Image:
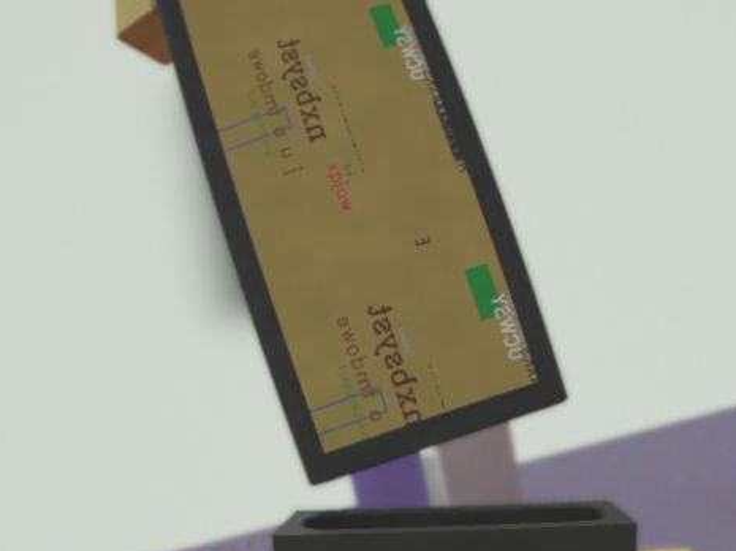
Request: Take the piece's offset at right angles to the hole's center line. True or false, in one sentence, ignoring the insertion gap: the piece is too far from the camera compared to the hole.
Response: True, it is too far from the camera.

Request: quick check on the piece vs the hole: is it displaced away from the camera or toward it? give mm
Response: away from the camera, 12 mm

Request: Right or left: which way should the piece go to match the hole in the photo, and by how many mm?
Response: Right, 2 mm

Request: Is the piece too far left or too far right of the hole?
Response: left

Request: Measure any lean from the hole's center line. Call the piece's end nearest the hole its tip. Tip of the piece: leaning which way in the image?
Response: Right

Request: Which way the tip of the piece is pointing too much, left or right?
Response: It points too much to the right.
